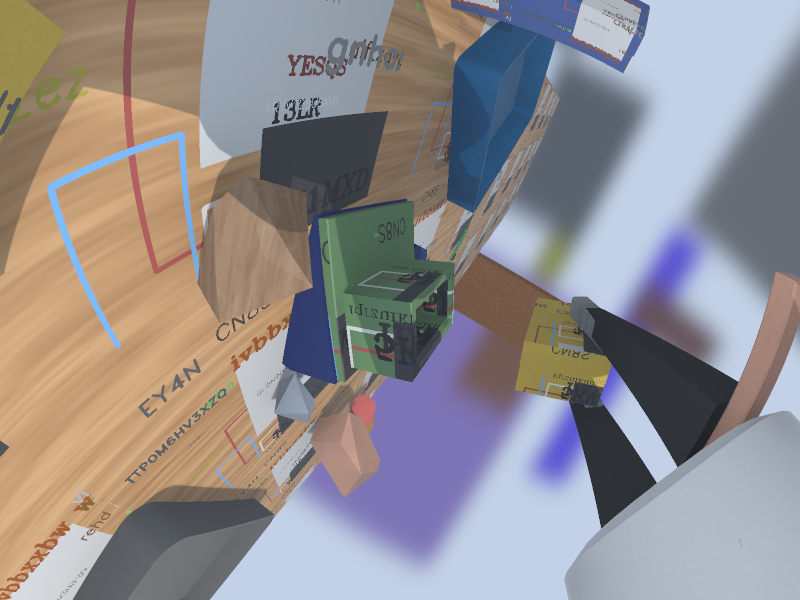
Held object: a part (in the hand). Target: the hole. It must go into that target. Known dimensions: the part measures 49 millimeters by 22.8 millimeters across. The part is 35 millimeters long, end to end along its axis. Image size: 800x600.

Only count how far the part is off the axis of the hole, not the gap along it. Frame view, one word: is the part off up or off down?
down

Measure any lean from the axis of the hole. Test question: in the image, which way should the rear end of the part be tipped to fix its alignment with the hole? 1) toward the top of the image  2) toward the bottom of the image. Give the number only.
1

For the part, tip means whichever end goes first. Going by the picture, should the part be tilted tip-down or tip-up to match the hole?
tip-down

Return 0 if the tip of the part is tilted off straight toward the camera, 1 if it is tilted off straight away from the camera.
1

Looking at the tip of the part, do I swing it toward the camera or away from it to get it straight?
Toward

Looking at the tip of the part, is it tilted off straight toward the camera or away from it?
Away
